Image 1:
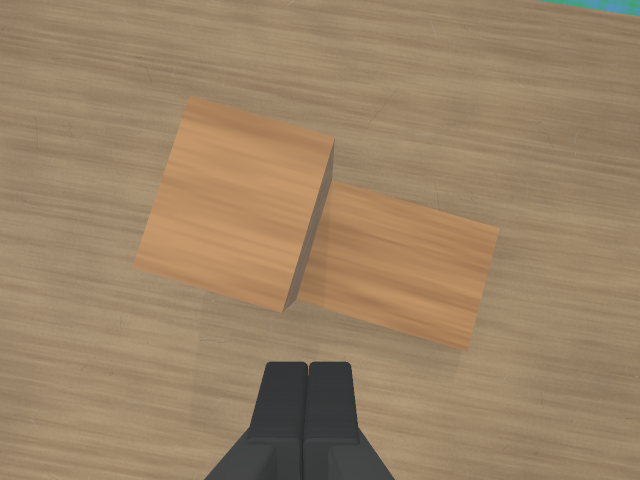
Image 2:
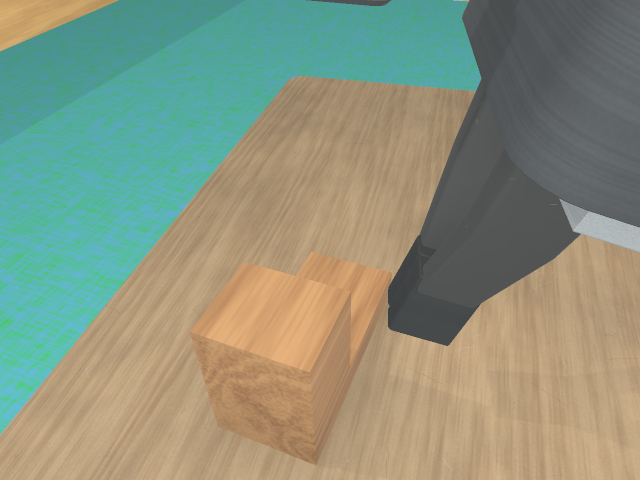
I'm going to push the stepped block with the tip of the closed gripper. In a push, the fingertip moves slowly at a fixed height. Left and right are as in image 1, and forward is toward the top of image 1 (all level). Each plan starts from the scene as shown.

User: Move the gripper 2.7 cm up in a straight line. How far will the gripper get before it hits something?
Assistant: All the way

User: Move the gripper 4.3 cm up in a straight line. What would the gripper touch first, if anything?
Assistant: Nothing

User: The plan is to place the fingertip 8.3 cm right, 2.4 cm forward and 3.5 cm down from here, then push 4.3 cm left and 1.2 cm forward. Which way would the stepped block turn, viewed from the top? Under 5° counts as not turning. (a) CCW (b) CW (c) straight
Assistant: c

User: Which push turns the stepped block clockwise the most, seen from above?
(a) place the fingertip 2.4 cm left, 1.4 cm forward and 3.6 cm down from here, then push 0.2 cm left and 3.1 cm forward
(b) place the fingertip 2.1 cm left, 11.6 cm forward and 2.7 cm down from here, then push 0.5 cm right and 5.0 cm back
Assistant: (a)

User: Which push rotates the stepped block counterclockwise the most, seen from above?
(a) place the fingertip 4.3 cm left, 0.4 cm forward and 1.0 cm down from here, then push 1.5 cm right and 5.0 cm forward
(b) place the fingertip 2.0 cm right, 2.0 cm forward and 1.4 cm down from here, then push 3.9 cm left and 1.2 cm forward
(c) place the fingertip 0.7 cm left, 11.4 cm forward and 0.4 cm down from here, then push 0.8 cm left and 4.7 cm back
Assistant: (c)

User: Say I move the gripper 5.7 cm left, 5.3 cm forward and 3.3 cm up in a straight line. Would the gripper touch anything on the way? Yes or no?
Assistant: Yes

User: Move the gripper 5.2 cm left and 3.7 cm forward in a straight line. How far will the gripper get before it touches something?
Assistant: About 2.8 cm
